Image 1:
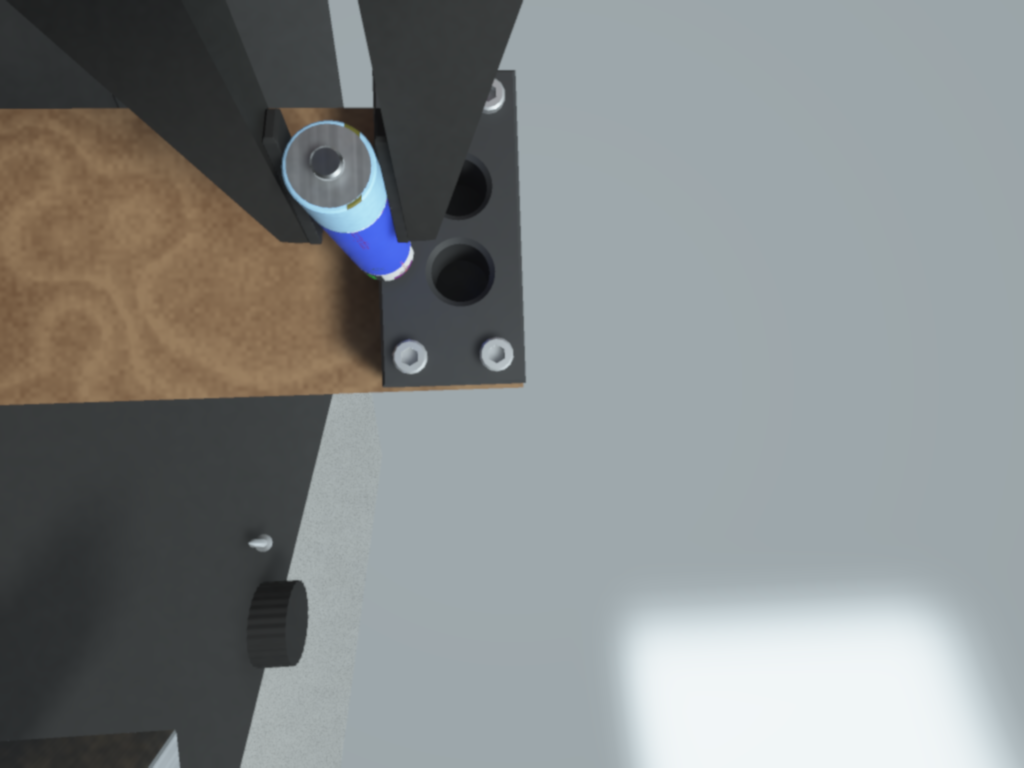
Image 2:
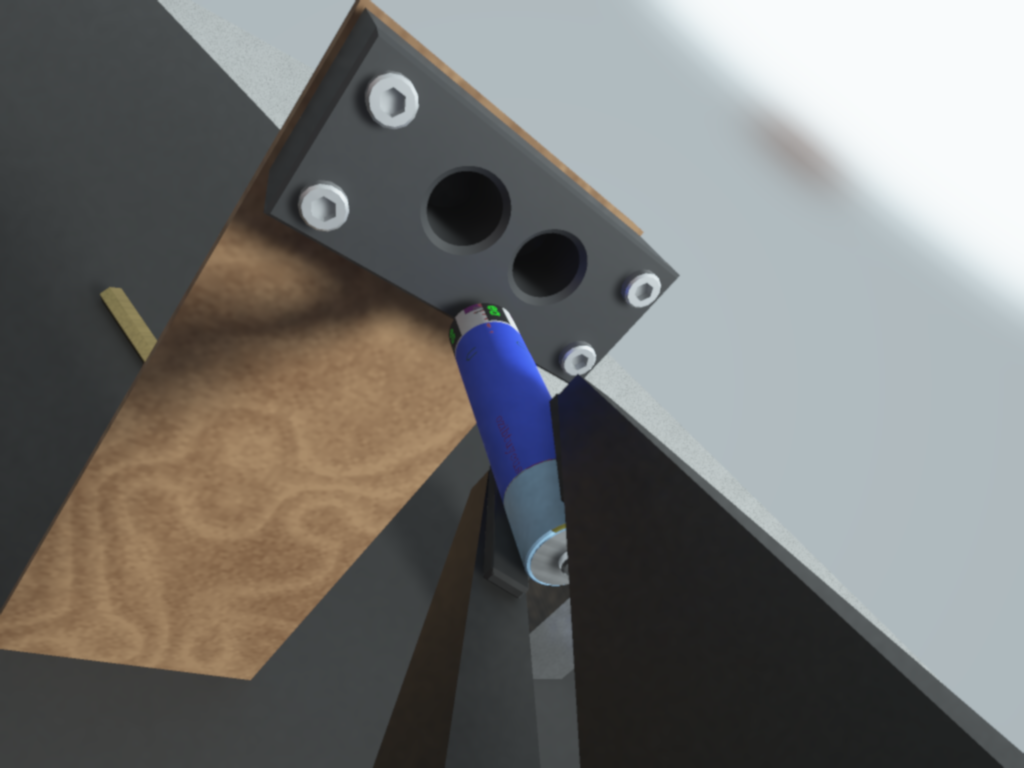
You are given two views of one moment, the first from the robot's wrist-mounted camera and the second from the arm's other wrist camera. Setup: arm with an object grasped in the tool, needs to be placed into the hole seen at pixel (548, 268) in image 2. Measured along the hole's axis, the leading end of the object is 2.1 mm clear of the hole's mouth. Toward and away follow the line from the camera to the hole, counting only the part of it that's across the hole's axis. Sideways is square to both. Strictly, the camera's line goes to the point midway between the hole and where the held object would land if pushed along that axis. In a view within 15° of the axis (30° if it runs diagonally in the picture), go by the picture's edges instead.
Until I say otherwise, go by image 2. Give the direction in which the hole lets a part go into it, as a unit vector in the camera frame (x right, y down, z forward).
[-0.26, -0.59, 0.76]
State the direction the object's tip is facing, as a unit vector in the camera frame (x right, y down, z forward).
[-0.26, -0.59, 0.76]
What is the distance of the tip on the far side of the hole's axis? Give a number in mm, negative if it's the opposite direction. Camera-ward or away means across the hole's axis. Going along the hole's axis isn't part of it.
2.8
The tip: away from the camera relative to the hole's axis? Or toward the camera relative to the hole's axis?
away
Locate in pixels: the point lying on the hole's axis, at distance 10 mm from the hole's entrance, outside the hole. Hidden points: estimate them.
[569, 300]
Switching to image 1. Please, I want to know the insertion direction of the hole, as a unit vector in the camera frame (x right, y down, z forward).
[-0.06, 0.01, 1.00]
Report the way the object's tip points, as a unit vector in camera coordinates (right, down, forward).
[-0.06, 0.01, 1.00]
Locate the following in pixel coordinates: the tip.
[384, 252]
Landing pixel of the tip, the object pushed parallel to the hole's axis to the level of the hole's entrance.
[386, 255]
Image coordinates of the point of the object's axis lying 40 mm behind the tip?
[336, 177]
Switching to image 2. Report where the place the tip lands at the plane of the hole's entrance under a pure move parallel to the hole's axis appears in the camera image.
[478, 324]
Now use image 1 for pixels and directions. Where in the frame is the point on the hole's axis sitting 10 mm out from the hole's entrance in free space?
[459, 260]
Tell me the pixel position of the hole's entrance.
[460, 271]
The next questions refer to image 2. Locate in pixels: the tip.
[481, 331]
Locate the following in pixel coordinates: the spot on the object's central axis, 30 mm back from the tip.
[535, 462]
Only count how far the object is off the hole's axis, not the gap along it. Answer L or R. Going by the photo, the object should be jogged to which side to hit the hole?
R
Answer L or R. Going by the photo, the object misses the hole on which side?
L
